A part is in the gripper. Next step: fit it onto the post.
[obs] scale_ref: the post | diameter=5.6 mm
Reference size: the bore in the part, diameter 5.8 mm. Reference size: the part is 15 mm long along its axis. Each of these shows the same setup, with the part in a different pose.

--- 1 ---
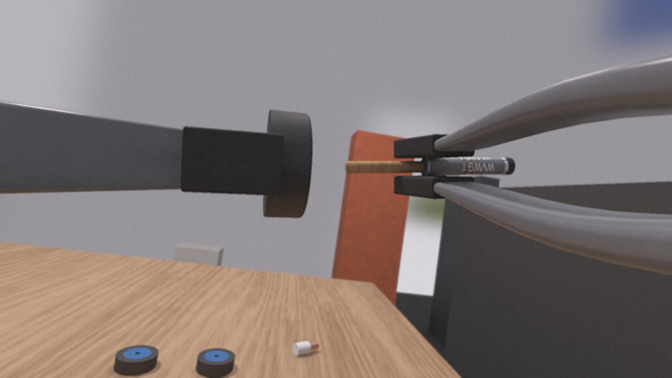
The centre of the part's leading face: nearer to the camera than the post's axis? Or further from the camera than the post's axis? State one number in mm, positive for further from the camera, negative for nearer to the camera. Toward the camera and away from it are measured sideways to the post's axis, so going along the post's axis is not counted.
-3
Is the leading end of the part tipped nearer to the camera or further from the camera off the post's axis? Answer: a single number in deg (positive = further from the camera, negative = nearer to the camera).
+1.2
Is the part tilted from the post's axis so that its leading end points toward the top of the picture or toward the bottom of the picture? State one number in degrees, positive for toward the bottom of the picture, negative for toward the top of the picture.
+4.3
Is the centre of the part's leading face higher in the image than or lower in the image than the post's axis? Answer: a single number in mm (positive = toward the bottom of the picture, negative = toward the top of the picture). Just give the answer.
-1
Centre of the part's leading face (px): x=303, y=166
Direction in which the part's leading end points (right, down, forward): [0.97, 0.05, 0.25]

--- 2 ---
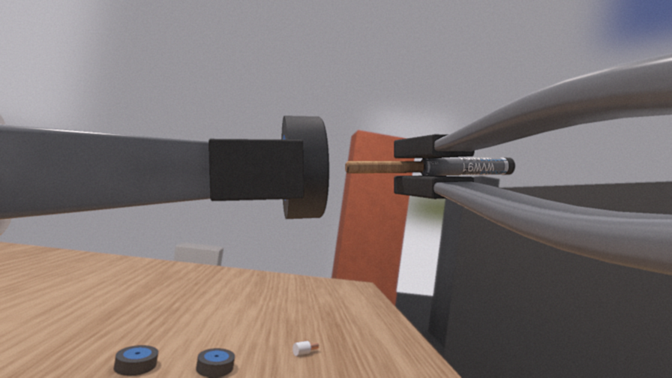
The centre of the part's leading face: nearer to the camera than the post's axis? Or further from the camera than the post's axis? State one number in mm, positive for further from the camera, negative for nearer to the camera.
0
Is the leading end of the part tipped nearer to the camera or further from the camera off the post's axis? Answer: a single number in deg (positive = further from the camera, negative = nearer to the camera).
0.0
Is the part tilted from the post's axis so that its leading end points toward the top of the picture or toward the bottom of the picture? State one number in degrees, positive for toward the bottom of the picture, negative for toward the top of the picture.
0.0
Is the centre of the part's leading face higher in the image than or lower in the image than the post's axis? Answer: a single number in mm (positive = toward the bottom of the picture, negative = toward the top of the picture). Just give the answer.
0
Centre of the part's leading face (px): x=319, y=167
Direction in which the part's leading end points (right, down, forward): [0.97, -0.02, 0.23]

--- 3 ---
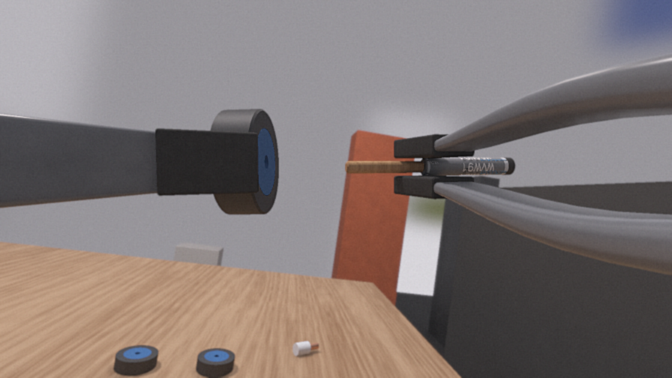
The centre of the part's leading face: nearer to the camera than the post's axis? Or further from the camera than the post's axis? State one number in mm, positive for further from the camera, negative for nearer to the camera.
-1
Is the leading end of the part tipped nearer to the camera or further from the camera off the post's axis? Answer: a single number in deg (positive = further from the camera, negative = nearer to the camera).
-17.6
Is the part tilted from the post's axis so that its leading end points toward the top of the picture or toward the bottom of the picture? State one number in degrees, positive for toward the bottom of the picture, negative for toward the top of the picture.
-0.8
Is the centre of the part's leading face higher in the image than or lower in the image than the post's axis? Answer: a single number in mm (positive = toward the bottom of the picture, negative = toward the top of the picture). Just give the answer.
-3
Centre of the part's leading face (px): x=266, y=162
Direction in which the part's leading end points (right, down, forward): [1.00, -0.01, -0.08]

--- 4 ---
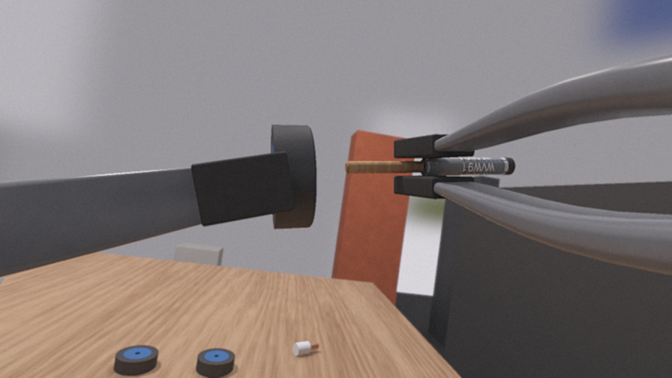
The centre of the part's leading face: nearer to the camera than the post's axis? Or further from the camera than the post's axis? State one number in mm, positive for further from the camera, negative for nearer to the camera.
0
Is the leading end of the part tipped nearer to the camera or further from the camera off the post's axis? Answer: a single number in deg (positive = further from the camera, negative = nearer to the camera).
0.0
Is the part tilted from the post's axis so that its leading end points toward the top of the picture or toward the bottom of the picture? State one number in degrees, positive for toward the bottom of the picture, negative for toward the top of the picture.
0.0
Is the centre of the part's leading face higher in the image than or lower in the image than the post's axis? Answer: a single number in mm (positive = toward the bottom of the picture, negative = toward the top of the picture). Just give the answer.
+4
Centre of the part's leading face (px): x=308, y=176
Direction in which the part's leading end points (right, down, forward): [0.97, -0.02, 0.23]

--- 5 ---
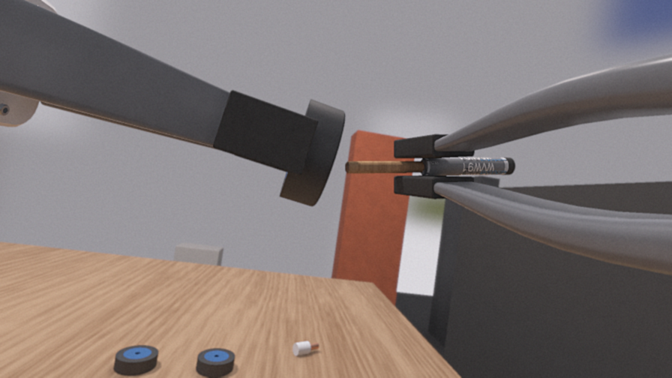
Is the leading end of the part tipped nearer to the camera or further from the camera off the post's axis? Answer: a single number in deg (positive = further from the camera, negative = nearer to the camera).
-4.0
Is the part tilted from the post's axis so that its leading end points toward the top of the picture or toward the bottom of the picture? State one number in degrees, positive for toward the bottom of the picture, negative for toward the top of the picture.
+18.6
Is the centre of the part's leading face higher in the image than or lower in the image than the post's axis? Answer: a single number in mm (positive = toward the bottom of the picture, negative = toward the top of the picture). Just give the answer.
-4
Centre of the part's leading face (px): x=328, y=159
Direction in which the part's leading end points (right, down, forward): [0.94, 0.30, 0.18]

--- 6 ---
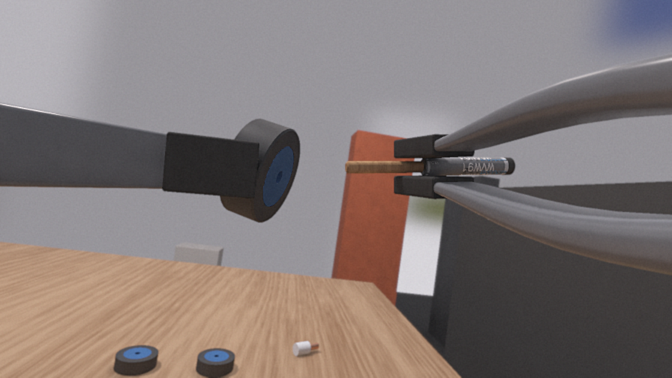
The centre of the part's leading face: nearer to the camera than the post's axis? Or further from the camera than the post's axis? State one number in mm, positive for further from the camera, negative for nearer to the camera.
+6
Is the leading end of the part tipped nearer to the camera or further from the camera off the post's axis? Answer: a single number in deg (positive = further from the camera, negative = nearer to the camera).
-25.7
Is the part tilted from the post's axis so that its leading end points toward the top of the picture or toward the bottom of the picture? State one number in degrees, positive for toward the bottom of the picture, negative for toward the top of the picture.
+19.4
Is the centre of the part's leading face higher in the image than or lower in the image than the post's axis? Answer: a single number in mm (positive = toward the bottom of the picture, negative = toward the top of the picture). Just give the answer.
+4
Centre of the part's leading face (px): x=279, y=177
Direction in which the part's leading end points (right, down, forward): [0.92, 0.33, -0.19]
